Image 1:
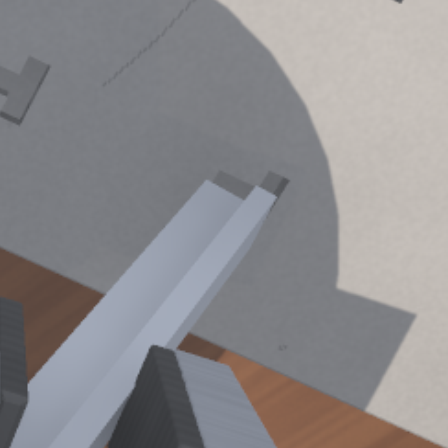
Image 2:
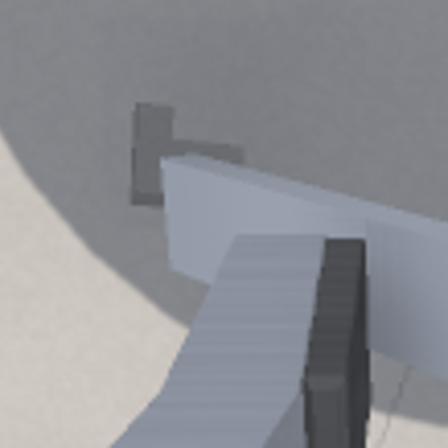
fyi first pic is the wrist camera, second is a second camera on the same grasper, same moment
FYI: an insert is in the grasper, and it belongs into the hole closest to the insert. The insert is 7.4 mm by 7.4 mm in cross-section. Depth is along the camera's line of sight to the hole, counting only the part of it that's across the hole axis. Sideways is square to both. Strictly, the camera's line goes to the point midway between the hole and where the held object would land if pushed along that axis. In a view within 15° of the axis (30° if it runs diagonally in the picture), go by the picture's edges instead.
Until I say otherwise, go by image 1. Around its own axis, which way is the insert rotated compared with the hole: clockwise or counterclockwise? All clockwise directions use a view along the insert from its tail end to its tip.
Counterclockwise
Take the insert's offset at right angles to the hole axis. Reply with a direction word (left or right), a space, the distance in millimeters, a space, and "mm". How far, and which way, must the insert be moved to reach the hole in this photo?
right 1.5 mm
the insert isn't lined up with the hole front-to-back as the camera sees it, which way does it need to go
back, away from the camera
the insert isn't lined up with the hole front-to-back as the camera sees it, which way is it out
forward, toward the camera
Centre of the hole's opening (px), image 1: (242, 194)
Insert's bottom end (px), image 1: (232, 205)
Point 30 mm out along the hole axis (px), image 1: (303, 322)
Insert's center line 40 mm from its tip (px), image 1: (58, 421)
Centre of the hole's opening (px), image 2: (188, 159)
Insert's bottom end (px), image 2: (218, 206)
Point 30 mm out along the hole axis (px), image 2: (129, 359)
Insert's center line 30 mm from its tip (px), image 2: (388, 261)
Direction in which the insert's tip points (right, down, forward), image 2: [-0.43, -0.14, 0.89]
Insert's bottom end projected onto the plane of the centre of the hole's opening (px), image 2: (228, 167)
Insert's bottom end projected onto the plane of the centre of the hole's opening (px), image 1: (222, 182)
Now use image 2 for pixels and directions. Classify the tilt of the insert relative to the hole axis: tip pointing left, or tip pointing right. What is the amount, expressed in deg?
Left, 19°
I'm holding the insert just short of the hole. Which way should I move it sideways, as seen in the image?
Left.
